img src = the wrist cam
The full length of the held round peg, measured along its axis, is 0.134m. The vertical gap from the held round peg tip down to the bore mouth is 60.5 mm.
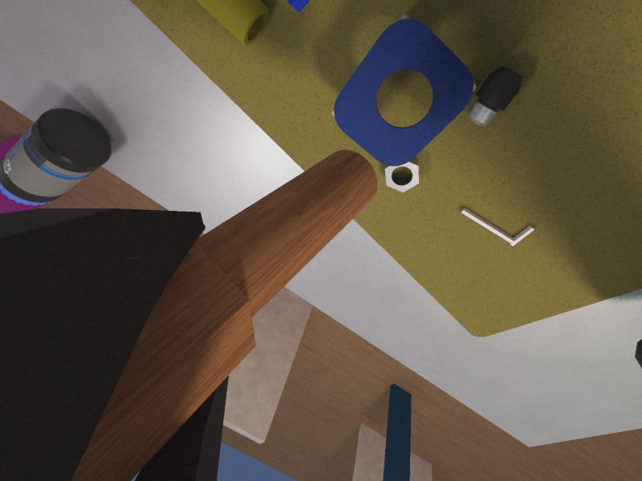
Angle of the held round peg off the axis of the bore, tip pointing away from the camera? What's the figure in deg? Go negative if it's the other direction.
-4
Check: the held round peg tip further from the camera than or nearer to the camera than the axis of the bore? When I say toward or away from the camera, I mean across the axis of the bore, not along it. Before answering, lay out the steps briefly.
Tip at (349, 179), bore at (403, 100)
Gap along the axis ≈ 60.5 mm
Pushed straight in, it lands at (366, 138)
Its miss has a component of 46.6 px further from the camera
Scale that way ≈ 1.67 px/mm
Offset = 46.6 / 1.67 = 27.9 mm
Answer: further
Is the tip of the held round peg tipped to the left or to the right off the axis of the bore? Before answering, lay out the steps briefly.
Tip at (349, 179)
50 mm back along its center line: (286, 229)
If it were straight, that would be at (325, 239)
The difference has a component of 41.9 px to the left
At about 2.62 px/mm, that's 41.9 / 2.62 = 16.0 mm
Its tail end leans asin(16.0 / 50) = 19° that way, so its tip points to the right
Answer: right
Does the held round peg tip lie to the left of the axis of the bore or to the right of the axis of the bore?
left
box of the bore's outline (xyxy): [376, 69, 433, 128]
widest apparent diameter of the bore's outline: 61 px
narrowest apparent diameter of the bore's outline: 55 px
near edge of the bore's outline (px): (414, 70)
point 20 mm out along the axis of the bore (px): (402, 109)
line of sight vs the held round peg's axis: 38°
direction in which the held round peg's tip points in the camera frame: [0.54, -0.51, 0.67]
